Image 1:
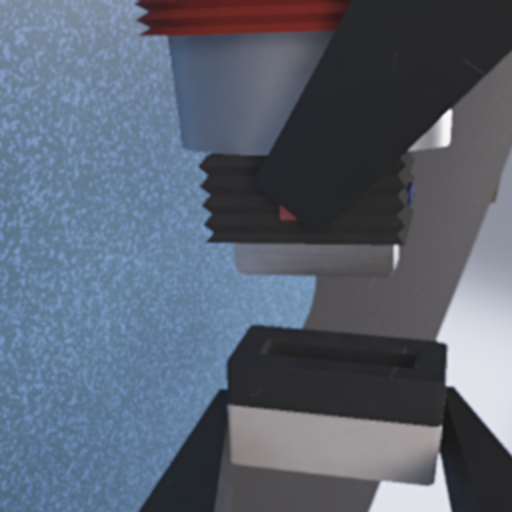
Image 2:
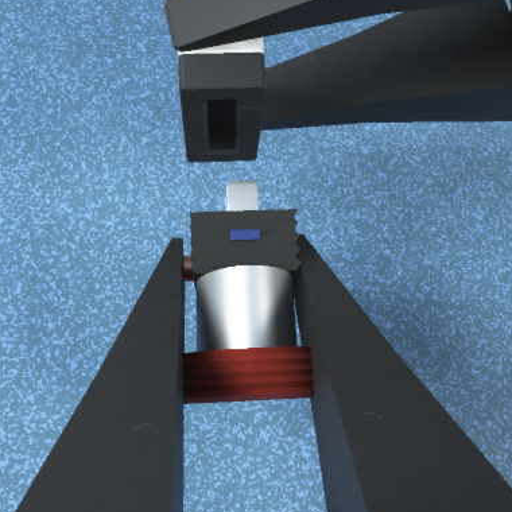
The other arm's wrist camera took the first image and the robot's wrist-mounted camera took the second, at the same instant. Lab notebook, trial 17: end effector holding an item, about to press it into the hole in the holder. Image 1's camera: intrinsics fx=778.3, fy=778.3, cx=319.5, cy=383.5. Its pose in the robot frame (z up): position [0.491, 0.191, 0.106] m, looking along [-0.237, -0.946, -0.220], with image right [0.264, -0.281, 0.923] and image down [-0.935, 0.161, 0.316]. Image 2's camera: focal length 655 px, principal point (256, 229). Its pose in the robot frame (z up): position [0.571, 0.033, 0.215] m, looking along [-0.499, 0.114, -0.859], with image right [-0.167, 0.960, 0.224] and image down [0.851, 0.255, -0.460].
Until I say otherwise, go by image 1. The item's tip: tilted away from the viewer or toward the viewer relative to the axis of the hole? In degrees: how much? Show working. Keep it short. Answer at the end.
If it were straight, the item would be seen about 72° from end-on
It's seen about 73° from end-on
Its rear end leans 73 - 72 = 1° away from the viewer, so its tip points toward the viewer
=> 1° toward
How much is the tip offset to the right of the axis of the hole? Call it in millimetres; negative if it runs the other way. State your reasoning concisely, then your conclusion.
Tip at (317, 270), hole at (341, 351)
Gap along the axis ≈ 18.1 mm
Pushed straight in, it lands at (314, 356)
Its miss has a component of 26.3 px to the left
Scale that way ≈ 4.91 px/mm
Offset = 26.3 / 4.91 = 5.4 mm
=> -5.4
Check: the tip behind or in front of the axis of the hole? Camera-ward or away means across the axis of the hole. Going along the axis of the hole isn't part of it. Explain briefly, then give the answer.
Image 1: tip at (317, 270), hole at (341, 351)
Image 2: tip at (239, 197), hole at (222, 129)
Let g be the gap along the axis, d the offset away from image 1's camera, and s the offset to the right in image 1
s ≈ -5.4 mm
In image 1 it looks 15.3 mm out along the axis: 0.91 g + 0.41 d + 0.01 s = 15.3
In image 2 it looks 3.6 mm across the axis (right is positive): -0.99 d - 0.11 s = 3.6
Solving: g = 18.2 mm, d = -3.0 mm
=> In front
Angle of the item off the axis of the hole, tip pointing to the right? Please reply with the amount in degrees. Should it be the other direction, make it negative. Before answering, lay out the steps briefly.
Tip at (317, 270)
30 mm back along its center line: (311, 104)
If it were straight, that would be at (322, 105)
The difference has a component of 10.9 px to the left
At about 5.72 px/mm, that's 10.9 / 5.72 = 1.9 mm
Its rear end leans asin(1.9 / 30) = 4° that way, so its tip points to the right
=> 4
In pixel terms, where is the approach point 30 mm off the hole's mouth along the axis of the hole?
(347, 205)
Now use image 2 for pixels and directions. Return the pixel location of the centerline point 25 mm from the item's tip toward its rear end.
(243, 289)
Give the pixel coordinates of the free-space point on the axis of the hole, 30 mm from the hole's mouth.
(228, 234)
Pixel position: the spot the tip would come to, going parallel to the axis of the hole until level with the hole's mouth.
(236, 136)
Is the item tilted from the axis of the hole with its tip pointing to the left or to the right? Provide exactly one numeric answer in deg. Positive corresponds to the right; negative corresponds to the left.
1
